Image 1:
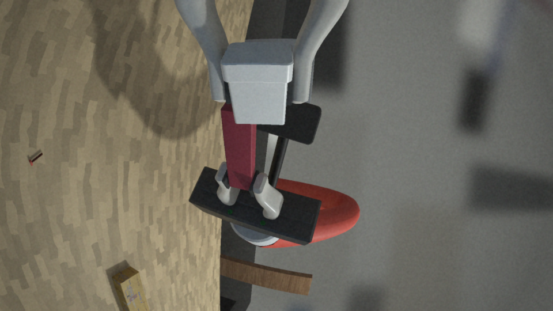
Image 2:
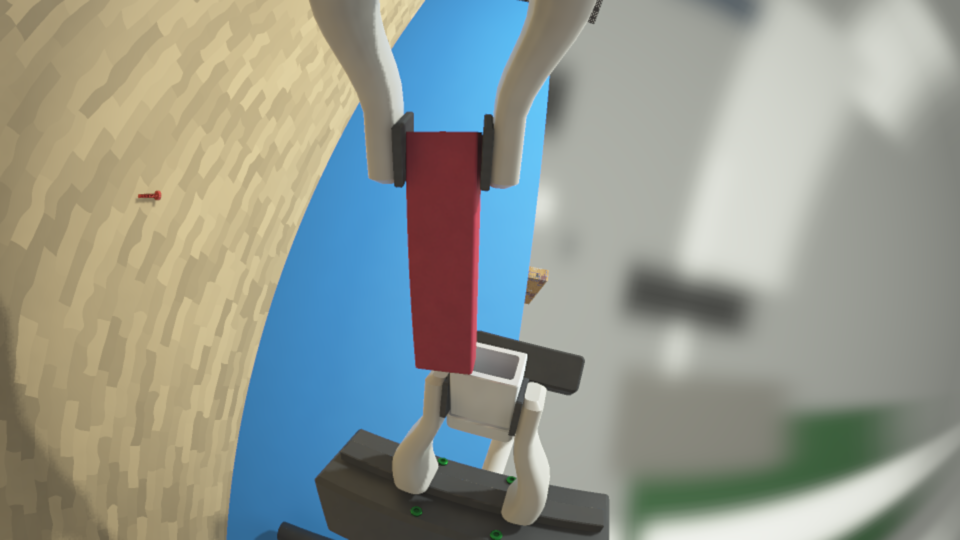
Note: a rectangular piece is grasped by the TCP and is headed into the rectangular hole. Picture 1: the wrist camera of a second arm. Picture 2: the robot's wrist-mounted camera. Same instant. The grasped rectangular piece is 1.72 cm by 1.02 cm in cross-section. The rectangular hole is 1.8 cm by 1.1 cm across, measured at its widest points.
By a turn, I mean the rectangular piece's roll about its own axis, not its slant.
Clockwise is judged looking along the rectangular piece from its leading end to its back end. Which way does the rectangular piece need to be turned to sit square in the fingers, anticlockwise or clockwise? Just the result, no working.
Clockwise
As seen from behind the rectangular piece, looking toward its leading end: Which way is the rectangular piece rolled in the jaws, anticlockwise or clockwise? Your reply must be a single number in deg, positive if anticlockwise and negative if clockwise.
-7
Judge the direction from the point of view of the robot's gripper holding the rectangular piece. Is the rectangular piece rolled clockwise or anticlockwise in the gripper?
Clockwise
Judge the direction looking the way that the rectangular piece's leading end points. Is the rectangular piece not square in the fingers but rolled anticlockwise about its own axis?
No
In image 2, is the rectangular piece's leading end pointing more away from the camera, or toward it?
Away
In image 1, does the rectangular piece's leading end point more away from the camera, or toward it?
Toward
